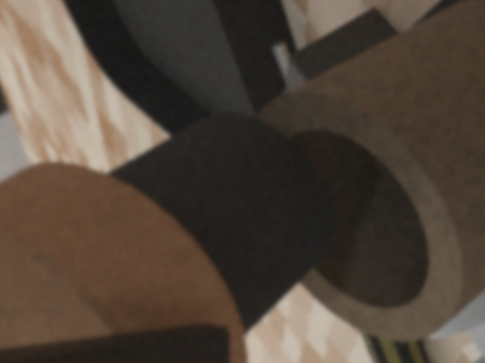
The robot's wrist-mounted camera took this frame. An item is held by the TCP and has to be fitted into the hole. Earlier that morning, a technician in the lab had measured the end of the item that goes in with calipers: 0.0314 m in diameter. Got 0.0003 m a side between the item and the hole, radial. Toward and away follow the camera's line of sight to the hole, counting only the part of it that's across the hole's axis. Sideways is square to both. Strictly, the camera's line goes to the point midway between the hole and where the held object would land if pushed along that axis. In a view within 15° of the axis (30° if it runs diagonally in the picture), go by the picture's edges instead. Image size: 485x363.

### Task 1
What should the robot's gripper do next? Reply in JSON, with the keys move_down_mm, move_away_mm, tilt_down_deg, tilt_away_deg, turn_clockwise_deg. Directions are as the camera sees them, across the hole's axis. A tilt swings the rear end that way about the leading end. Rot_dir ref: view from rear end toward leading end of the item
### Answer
{"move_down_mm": 11.5, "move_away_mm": -13.3, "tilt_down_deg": -5, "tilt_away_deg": 5, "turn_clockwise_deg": 0}
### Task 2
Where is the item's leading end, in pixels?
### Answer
(258, 193)
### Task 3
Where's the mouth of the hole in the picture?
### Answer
(349, 221)
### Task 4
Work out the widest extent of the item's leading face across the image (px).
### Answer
184 px
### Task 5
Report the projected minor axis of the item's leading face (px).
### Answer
115 px
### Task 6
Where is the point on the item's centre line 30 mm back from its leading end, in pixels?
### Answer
(116, 301)
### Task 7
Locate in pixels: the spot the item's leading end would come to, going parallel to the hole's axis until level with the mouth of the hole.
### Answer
(268, 188)
